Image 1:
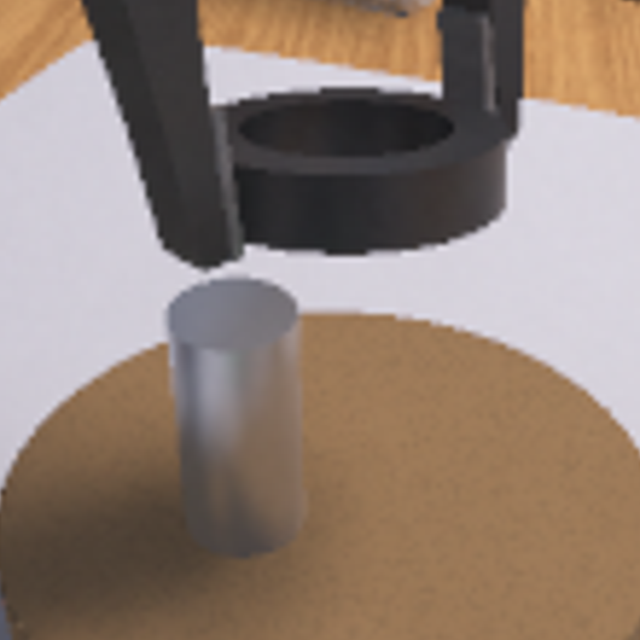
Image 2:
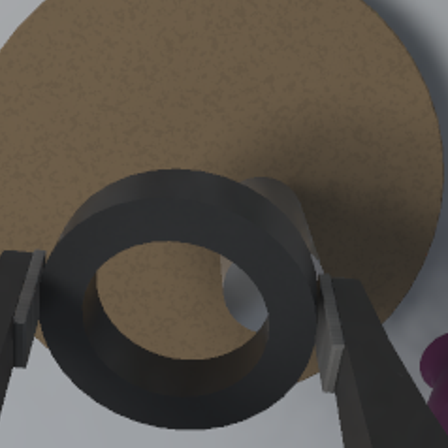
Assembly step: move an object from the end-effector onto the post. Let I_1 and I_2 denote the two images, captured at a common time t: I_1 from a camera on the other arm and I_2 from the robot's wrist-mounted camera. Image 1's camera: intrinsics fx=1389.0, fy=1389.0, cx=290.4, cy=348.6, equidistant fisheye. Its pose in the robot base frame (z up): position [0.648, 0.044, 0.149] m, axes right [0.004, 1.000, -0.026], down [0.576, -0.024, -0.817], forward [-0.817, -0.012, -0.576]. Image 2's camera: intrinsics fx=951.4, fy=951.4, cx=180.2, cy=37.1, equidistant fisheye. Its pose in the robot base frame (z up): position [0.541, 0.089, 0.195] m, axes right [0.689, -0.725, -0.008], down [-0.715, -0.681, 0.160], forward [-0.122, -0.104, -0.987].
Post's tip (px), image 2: (274, 288)
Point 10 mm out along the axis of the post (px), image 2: (280, 315)
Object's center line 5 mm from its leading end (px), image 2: (178, 306)
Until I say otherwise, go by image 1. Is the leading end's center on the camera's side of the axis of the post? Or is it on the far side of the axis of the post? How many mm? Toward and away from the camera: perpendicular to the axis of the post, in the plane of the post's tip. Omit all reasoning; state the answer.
Far side, 5.7 mm
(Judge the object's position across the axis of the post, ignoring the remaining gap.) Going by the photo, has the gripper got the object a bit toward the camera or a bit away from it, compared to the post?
A bit away from the camera, 5.7 mm.
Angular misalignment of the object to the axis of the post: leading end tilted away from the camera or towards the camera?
Towards
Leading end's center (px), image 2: (183, 288)
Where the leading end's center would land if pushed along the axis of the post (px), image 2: (184, 256)
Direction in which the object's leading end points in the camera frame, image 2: [0.14, -0.29, 0.95]
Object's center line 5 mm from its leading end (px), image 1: (346, 160)
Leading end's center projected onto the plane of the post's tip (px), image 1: (347, 284)
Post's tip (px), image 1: (232, 312)
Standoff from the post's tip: 12.4 mm
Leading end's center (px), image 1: (347, 199)
